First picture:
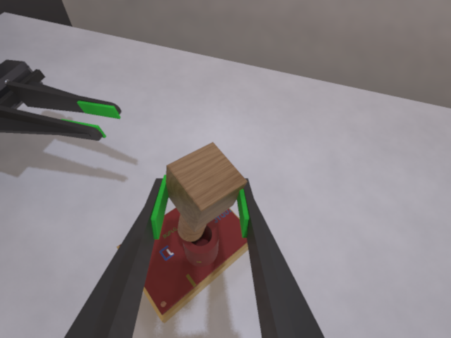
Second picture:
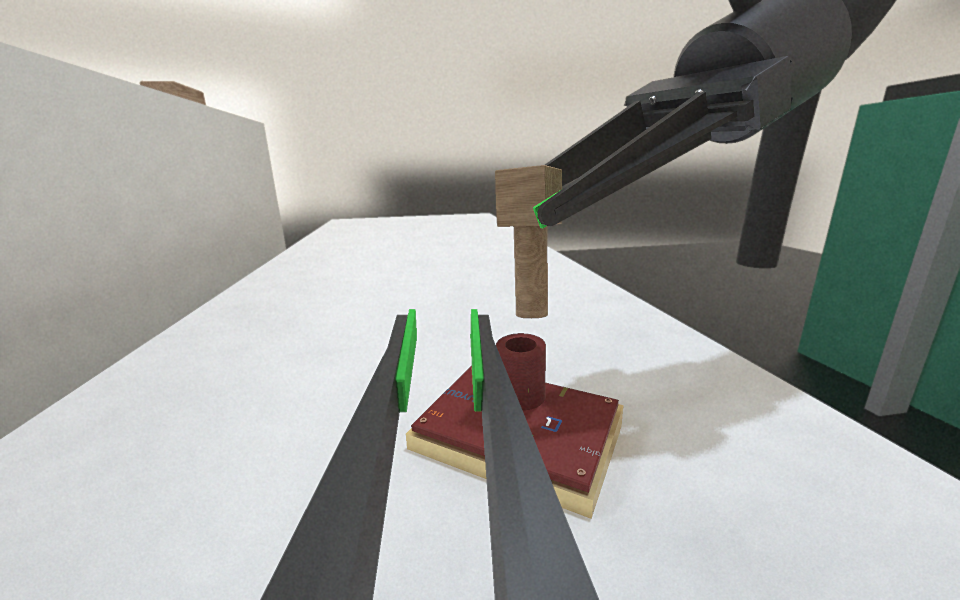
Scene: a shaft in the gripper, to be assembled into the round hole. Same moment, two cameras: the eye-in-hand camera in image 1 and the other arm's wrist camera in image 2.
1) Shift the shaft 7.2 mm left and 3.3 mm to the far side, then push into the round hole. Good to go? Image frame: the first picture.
No. That move goes the wrong way. Tilt the shaft's rear end 9° left and 6° to the far side, pivoting on its tip. Move the shaft 7.2 mm right and 3.3 mm to the far side. Then guide it straight in.

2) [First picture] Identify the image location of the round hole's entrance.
(200, 234)

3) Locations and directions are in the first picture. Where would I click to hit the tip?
(190, 228)

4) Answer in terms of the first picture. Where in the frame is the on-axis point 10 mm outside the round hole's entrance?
(200, 229)

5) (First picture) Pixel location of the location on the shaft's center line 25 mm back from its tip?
(194, 216)

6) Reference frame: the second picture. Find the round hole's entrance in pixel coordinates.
(520, 344)

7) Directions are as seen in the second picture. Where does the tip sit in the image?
(531, 314)

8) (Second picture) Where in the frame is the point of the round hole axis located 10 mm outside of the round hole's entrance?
(520, 330)

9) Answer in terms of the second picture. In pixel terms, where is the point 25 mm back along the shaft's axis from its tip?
(531, 272)

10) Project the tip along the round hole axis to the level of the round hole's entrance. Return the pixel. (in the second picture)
(532, 347)

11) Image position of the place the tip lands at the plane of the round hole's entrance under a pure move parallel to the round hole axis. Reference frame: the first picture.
(192, 239)

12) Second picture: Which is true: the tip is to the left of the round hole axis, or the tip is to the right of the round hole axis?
Right

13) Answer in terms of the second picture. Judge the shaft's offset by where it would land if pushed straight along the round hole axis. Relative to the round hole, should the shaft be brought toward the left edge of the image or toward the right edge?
It should be brought toward the left edge.

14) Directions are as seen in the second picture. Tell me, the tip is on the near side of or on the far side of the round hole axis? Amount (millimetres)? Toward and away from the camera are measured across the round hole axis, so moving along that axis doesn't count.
3.7 mm to the near side

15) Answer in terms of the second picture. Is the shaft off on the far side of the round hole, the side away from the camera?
No
